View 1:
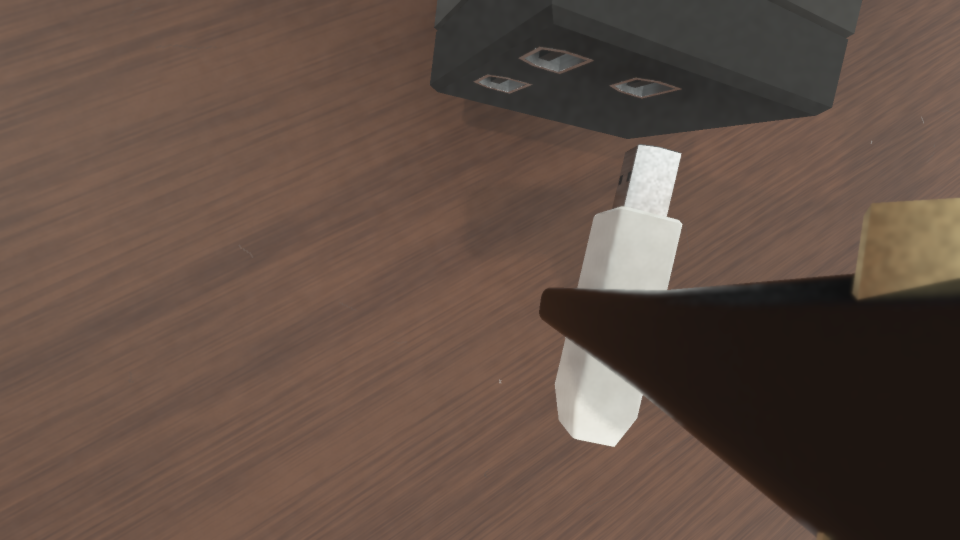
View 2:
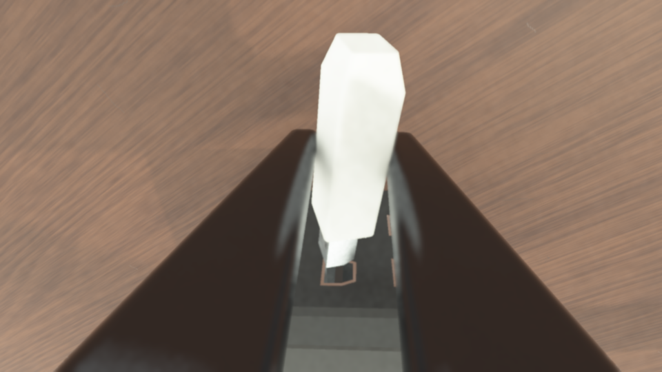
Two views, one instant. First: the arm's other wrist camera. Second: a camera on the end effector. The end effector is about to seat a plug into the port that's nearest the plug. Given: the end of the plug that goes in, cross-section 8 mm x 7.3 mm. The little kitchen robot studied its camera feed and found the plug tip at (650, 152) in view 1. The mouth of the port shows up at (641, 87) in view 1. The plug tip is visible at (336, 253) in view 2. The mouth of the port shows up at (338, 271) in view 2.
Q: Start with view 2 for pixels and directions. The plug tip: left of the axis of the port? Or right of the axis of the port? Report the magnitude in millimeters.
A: 0.4 mm left

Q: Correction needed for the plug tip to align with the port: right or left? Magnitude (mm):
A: 0.4 mm right

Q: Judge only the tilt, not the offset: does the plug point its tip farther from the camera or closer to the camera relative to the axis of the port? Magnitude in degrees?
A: 6 deg farther

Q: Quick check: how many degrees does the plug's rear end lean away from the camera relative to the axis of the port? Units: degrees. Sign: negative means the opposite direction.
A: -6

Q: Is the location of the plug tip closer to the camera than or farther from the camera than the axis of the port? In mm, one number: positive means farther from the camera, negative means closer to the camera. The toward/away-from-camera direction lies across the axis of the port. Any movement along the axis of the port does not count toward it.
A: -5.5

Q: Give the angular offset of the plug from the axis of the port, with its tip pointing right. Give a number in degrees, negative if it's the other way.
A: -7

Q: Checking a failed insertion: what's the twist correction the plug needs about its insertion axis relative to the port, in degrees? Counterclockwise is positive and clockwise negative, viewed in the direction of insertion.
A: -19°

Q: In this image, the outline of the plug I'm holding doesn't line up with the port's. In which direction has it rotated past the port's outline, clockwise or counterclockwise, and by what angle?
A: Counterclockwise, 19°.
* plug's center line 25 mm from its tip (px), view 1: (619, 287)
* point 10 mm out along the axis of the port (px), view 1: (632, 142)
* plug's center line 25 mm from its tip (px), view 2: (347, 174)
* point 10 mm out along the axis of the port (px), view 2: (337, 245)
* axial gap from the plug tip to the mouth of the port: 12.3 mm
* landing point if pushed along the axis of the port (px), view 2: (338, 286)
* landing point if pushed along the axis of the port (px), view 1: (664, 81)
